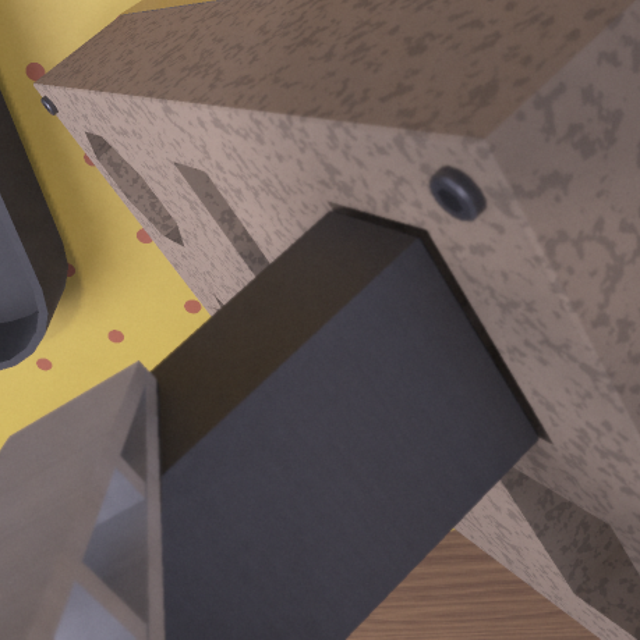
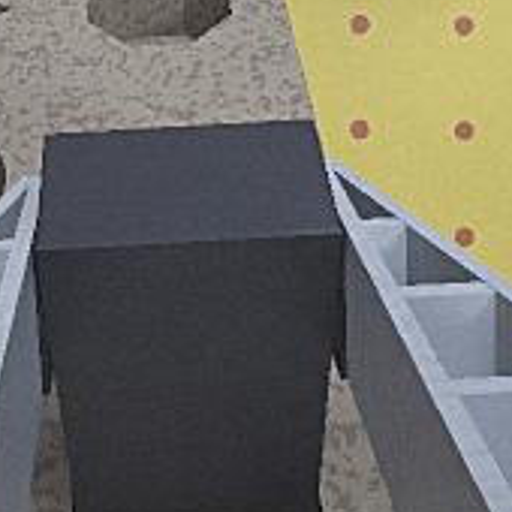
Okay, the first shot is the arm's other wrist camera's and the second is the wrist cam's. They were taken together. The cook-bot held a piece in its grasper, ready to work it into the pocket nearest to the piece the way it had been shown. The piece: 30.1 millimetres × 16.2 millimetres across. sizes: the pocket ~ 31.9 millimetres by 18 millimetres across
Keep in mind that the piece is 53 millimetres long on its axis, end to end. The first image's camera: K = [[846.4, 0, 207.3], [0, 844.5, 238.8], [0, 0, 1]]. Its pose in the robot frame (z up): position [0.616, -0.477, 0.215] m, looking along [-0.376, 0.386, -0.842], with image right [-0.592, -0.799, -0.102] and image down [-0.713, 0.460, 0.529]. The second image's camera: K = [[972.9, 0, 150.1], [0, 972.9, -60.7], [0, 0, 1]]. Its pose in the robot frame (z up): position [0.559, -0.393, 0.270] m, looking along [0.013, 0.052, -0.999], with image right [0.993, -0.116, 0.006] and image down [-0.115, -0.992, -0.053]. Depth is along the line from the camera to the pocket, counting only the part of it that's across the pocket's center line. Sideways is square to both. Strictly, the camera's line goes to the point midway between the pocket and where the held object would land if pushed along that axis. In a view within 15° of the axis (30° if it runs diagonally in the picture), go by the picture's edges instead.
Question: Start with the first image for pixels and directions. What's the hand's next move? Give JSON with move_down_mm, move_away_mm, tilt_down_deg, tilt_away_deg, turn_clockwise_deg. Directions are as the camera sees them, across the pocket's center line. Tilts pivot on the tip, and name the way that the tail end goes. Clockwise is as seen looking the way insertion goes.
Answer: {"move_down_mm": 0.2, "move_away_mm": -0.3, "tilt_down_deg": 0, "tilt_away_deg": 0, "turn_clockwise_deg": 0}
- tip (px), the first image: (435,321)
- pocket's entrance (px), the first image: (438,321)
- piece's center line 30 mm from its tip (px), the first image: (238,510)
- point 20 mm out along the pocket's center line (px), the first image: (309,444)
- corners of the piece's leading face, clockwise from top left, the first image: (331,208), (421,235), (541,436), (446,385)
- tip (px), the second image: (193,461)
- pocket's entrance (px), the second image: (193,465)
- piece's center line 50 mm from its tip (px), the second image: (184,197)
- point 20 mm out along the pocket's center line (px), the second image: (190,374)
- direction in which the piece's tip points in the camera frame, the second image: [0.04, 0.85, 0.53]
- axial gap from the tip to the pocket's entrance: 0.2 mm
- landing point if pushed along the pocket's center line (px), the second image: (193,462)
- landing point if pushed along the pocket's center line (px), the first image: (436,320)
